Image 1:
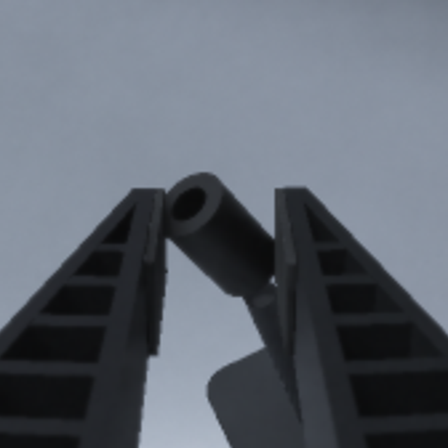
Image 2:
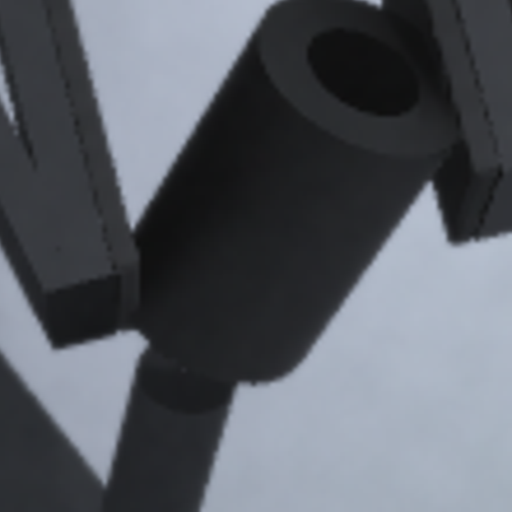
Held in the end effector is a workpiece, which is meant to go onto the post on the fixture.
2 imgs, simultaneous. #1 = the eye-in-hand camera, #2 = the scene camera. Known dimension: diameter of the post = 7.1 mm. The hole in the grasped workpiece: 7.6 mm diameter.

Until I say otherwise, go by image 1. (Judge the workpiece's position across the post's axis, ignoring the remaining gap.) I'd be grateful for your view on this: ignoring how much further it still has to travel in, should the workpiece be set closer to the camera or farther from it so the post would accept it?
closer
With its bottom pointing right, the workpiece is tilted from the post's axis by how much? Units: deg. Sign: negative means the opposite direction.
+15
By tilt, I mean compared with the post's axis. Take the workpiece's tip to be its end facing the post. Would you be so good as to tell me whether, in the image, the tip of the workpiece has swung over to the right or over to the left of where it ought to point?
It has swung 15° over to the right.
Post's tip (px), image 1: (259, 293)
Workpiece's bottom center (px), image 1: (249, 266)
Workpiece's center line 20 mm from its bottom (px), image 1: (194, 210)
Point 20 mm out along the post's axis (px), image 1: (233, 232)
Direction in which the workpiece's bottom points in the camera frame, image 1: [0.50, 0.65, 0.56]
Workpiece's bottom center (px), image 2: (210, 306)
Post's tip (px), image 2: (186, 374)
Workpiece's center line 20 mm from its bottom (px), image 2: (348, 94)
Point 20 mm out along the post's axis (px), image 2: (240, 177)
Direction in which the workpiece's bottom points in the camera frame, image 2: [-0.27, 0.58, 0.77]
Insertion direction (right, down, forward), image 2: [0.00, 0.56, 0.83]
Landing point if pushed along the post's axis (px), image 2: (189, 383)
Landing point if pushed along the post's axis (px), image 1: (259, 290)
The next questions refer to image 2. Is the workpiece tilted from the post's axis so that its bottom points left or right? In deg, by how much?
Left, 14°
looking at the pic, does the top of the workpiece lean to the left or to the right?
right
